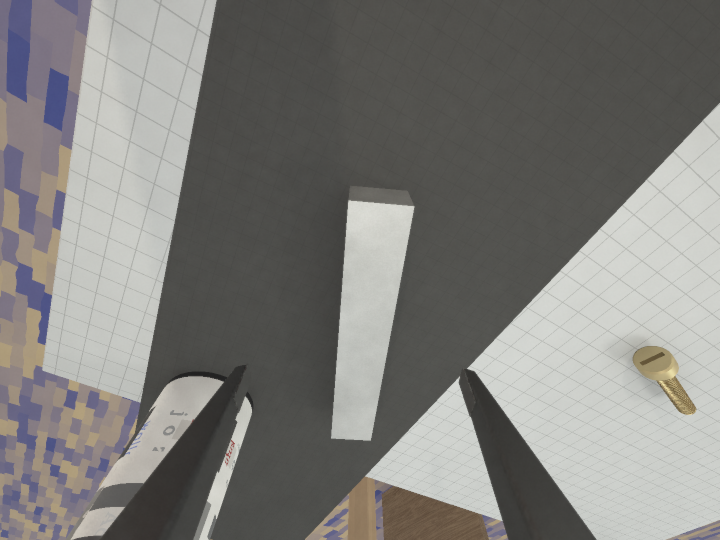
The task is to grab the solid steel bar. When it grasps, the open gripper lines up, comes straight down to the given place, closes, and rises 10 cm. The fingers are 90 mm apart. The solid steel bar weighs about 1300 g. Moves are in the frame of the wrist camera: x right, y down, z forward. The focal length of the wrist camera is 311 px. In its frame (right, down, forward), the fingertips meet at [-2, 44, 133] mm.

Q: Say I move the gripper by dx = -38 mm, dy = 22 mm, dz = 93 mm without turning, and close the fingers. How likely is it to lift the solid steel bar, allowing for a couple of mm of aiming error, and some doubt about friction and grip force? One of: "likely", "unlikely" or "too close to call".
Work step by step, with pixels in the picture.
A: Open fingertips: [242, 359] and [366, 361]
Their height above the table: 11 mm
Way in: a finger hits the solid steel bar at [367, 373].
Answer: unlikely
